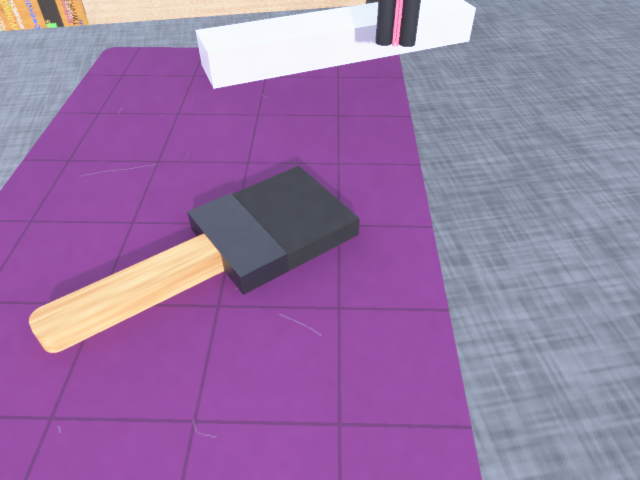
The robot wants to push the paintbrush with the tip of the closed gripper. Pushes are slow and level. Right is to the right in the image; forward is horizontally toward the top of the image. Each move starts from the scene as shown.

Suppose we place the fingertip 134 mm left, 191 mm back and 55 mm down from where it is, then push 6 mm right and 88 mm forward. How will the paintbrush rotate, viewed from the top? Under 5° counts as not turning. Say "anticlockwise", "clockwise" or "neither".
clockwise

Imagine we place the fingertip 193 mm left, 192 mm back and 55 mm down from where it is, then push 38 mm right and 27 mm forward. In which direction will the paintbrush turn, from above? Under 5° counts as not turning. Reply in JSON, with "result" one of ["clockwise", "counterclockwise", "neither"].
{"result": "neither"}

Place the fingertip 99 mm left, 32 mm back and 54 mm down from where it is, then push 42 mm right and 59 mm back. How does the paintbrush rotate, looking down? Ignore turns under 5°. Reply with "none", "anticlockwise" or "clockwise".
clockwise

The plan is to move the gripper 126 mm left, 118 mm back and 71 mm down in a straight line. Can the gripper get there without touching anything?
No

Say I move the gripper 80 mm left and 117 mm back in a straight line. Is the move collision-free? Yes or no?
Yes

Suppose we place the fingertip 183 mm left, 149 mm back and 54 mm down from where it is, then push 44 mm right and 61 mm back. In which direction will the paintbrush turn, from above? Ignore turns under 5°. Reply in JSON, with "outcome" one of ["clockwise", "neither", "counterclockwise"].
{"outcome": "counterclockwise"}

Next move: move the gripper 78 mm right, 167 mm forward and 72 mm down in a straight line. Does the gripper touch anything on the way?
Yes.

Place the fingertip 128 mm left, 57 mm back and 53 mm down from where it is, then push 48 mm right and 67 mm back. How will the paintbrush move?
It slides, and turns clockwise by about 25° (seen from above).
